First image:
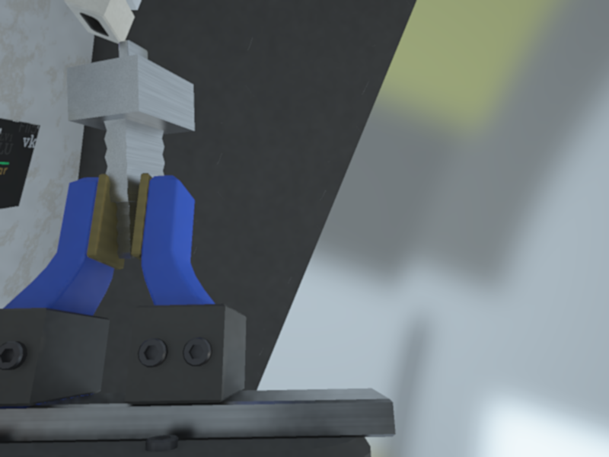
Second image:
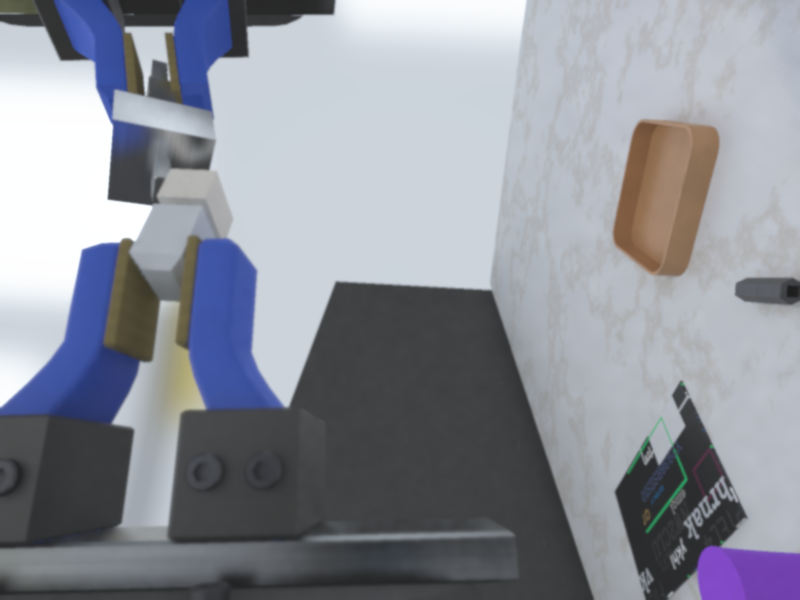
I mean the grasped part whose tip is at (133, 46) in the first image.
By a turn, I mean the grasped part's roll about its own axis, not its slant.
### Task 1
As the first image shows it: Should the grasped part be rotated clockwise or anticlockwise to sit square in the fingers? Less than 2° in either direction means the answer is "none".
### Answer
clockwise
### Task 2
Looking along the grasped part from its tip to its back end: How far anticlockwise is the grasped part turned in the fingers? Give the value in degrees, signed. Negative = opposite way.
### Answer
-17.8
